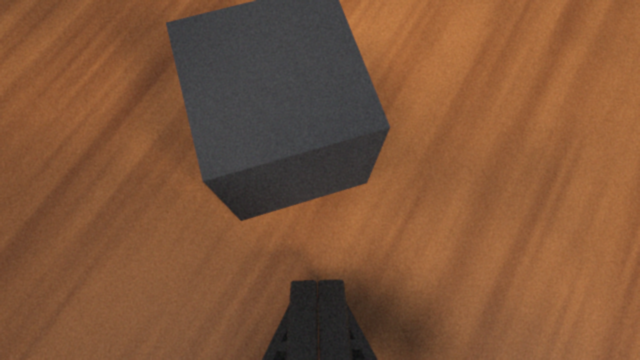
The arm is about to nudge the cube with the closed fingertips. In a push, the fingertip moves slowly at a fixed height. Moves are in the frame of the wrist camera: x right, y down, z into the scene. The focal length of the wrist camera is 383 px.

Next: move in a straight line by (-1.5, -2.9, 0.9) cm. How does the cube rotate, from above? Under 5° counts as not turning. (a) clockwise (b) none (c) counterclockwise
a

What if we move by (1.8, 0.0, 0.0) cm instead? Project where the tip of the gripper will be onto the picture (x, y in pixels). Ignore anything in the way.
(397, 300)

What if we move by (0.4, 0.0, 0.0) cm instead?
(336, 300)

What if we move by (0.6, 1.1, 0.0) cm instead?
(343, 348)

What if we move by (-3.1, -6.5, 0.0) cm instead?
(183, 19)
